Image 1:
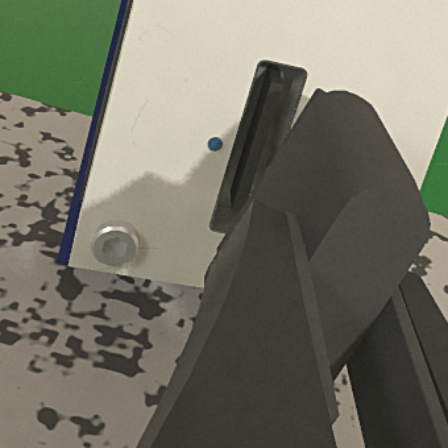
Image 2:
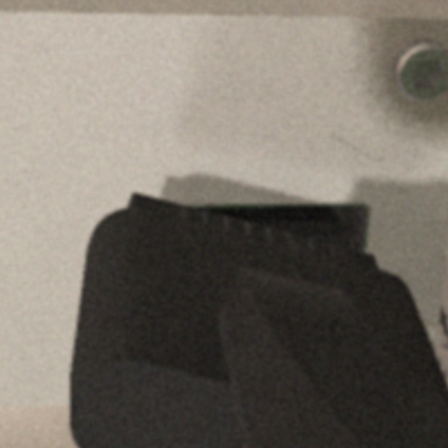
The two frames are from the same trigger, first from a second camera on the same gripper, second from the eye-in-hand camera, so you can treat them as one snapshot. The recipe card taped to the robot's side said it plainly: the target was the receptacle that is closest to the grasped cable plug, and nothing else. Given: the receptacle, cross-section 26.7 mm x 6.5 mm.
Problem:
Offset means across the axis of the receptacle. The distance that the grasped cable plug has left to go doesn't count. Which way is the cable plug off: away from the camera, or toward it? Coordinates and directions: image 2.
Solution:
toward

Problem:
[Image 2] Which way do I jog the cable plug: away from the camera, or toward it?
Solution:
away

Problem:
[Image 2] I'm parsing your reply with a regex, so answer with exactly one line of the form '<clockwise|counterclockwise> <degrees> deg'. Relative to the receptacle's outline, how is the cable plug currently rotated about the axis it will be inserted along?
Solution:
clockwise 15 deg

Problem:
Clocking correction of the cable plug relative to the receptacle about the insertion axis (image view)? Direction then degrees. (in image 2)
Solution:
CCW 15 deg

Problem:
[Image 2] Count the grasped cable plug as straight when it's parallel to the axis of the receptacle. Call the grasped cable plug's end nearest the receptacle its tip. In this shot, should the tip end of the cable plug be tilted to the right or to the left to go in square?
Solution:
It should be tilted to the left.

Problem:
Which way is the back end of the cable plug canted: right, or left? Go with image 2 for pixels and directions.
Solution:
It's canted left.

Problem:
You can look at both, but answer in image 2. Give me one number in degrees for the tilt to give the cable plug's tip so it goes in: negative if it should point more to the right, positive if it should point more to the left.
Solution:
+3°
